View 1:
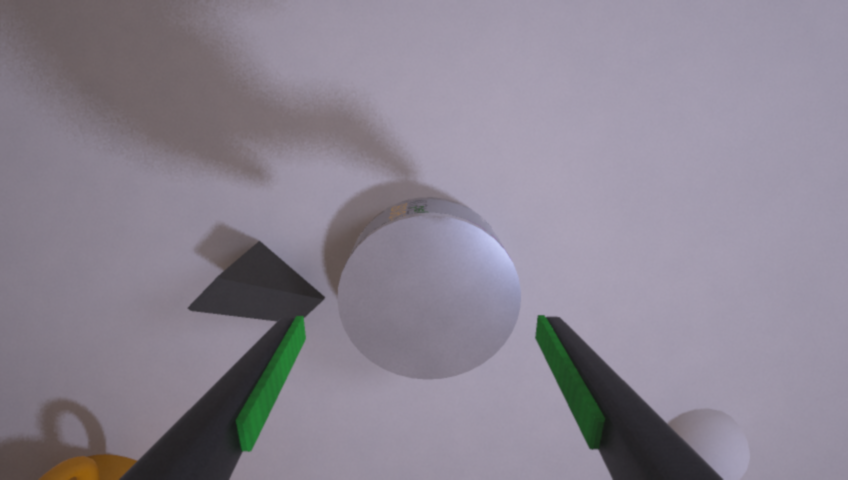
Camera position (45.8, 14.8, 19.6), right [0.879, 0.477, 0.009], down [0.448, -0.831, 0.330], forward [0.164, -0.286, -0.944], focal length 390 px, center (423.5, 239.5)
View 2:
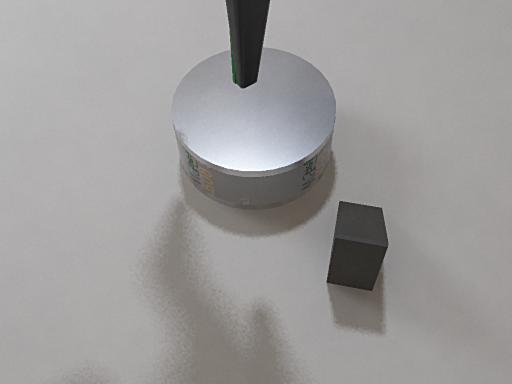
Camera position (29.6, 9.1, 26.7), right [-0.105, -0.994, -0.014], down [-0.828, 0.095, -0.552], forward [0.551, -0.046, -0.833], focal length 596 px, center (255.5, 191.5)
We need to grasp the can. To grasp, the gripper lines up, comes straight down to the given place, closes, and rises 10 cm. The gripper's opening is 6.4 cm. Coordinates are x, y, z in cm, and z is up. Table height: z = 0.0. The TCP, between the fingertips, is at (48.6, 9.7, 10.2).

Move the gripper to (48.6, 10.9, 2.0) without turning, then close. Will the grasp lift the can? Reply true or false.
false
